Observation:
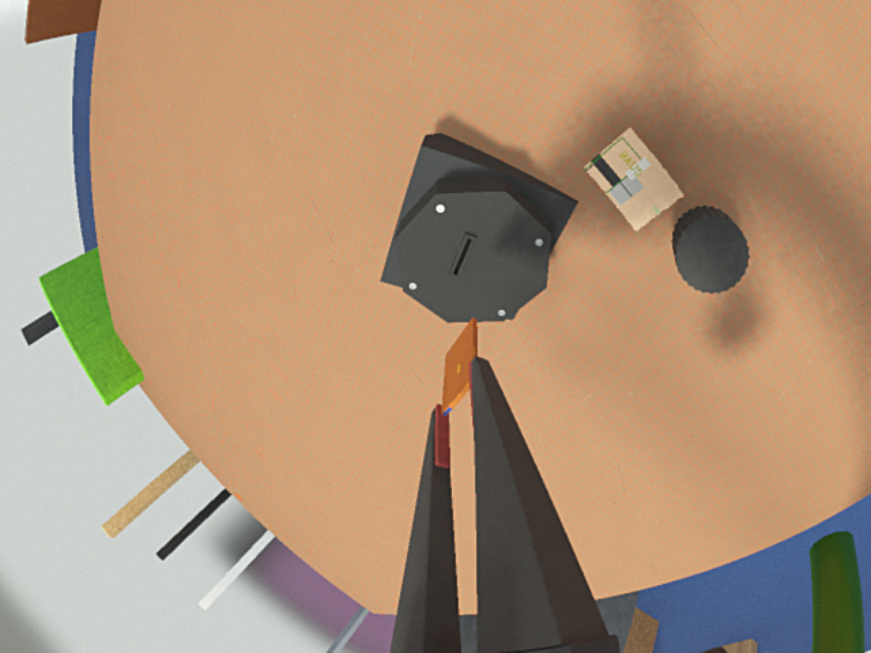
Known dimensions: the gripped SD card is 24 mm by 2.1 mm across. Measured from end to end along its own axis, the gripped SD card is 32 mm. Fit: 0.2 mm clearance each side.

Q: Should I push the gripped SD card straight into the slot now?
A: Not yet. Turn the gripped SD card 8° anticlockwise, as seen from its tail end. Then slide it straight in.
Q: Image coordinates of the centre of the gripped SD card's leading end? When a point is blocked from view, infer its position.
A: x=460, y=337
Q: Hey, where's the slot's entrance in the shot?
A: x=462, y=257
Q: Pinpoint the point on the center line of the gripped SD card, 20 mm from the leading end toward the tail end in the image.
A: x=459, y=373
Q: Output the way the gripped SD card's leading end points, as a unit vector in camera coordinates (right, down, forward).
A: [0.07, -0.66, 0.75]
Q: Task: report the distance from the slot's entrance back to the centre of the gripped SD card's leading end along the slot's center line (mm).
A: 65.4
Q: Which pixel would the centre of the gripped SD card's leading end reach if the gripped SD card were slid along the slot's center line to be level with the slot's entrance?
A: x=462, y=257
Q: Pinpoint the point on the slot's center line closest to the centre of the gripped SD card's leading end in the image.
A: x=460, y=337
